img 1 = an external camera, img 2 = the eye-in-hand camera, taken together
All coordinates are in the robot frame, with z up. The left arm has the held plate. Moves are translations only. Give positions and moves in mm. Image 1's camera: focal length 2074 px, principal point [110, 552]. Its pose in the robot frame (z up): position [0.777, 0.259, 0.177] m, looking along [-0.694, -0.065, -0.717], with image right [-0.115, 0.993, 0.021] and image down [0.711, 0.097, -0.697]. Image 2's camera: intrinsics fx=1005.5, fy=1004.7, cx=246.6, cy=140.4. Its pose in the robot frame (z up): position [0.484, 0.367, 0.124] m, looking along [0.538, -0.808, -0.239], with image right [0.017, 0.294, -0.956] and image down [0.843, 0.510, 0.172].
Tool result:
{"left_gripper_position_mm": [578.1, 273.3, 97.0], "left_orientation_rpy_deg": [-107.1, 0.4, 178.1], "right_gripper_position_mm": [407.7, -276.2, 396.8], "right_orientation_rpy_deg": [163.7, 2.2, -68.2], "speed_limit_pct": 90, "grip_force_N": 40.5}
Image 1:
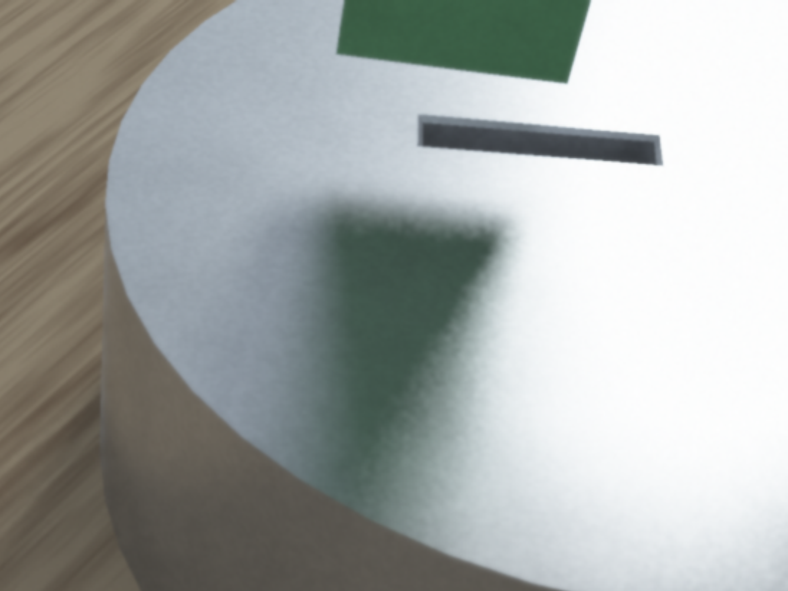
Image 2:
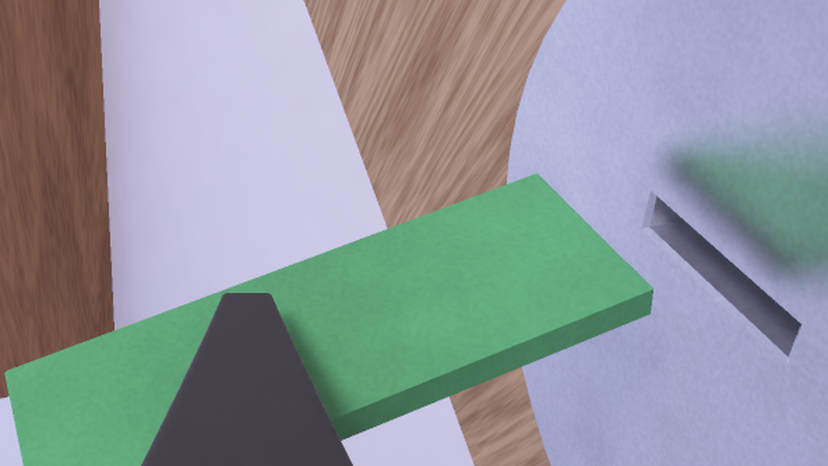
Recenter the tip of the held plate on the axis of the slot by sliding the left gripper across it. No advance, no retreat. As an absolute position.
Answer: [577.5, 284.9, 97.0]
